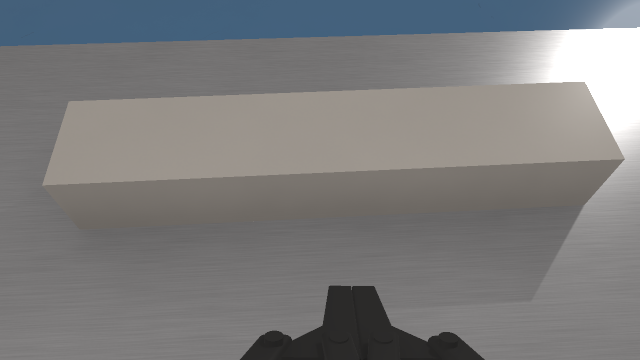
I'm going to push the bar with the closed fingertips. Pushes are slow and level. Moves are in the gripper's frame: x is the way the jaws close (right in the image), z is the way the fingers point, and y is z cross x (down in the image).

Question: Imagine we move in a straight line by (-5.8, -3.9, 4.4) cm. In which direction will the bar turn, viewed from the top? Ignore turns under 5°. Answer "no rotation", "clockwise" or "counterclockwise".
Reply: clockwise

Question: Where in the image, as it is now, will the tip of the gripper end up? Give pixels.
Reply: (188, 150)
